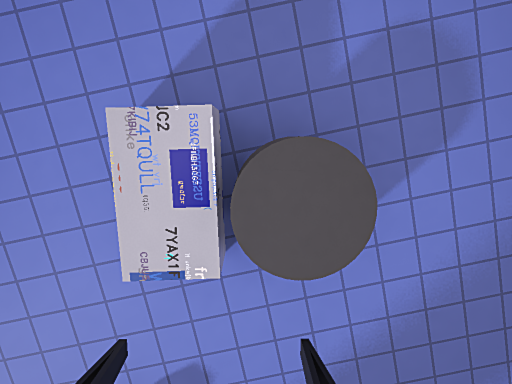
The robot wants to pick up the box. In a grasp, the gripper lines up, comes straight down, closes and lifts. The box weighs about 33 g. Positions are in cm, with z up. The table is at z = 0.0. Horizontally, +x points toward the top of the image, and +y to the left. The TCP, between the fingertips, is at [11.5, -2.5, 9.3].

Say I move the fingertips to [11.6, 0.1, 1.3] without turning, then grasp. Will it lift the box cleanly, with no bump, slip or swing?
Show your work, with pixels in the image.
Open fingertips: [131, 253] and [228, 253]
Their height above the table: 1.3 cm
Way in: clear.
The fingers overlap it by 2.3 cm from their tips.
Width at the pads: 4.5 cm
Once gripped, the pads press on it head-on.
Weight: about 33 g
Center of mass: [174, 190], 3.5 cm horizontally from the middle of where it's gripped
The pads can hold that.
Answer: Yes.
